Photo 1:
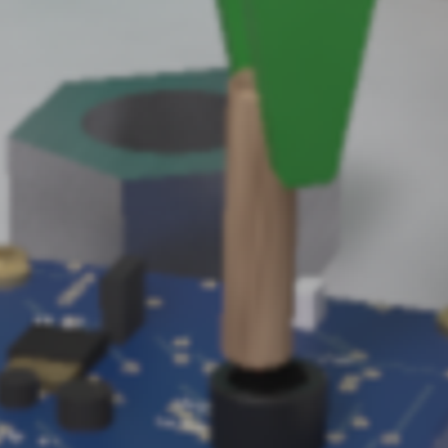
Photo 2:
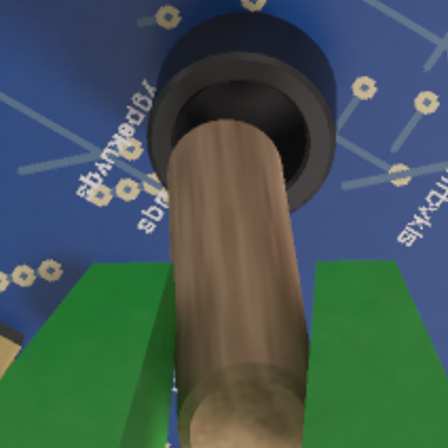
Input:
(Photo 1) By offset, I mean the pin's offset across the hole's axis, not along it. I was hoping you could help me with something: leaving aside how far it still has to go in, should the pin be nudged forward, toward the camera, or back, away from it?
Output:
forward

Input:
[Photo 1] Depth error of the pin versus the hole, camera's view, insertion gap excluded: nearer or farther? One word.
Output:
farther

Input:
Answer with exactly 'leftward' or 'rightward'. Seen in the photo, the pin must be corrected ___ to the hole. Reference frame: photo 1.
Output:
rightward

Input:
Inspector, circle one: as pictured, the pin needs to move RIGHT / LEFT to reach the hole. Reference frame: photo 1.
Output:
Right

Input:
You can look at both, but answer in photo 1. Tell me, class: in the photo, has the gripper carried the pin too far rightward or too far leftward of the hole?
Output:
It has carried it too far leftward.

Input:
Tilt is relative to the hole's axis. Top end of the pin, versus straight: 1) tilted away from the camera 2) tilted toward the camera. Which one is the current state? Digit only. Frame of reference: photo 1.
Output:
2
